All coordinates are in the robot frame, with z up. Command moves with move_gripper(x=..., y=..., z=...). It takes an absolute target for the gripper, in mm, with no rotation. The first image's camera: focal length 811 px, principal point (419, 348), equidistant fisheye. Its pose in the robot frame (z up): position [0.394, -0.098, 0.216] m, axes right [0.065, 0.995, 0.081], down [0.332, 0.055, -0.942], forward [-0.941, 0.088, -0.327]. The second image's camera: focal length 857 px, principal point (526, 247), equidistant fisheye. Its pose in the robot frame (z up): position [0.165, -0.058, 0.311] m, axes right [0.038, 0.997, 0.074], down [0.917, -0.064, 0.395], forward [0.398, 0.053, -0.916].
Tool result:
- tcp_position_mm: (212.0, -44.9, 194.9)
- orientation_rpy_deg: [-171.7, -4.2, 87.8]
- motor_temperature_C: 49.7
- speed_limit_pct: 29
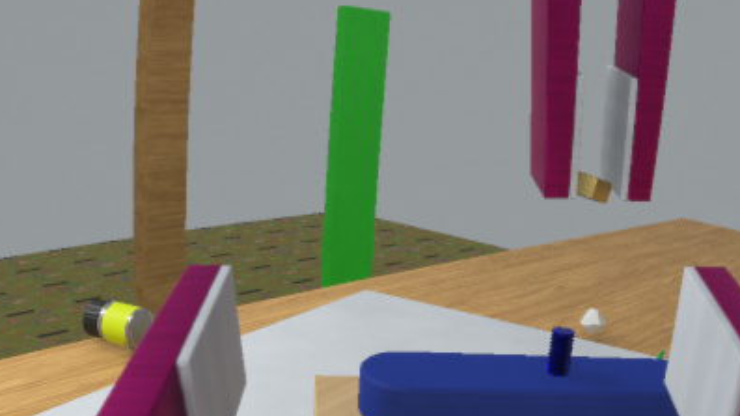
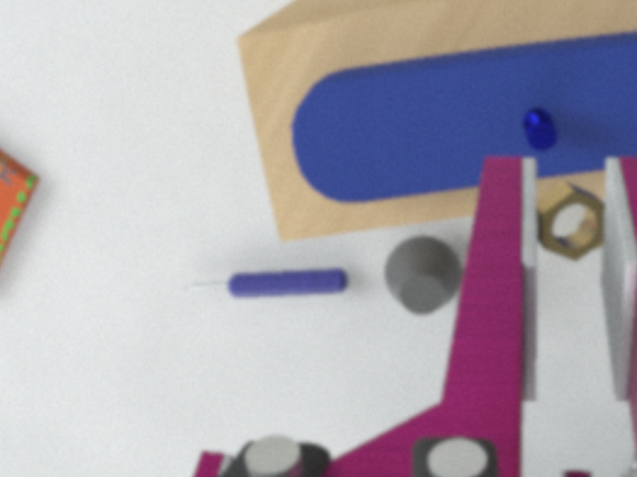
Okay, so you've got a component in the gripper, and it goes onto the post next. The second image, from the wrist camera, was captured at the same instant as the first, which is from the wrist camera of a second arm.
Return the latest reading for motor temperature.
49.7 C
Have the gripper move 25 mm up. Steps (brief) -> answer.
Now at (212.0, -44.9, 194.9)
Move by (0.0, 0.0, 25.0)
x: 212.0 + 0.0 = 212.0
y: -44.9 + 0.0 = -44.9
z: 194.9 + 25.0 = 219.9
Answer: move_gripper(x=212.0, y=-44.9, z=219.9)
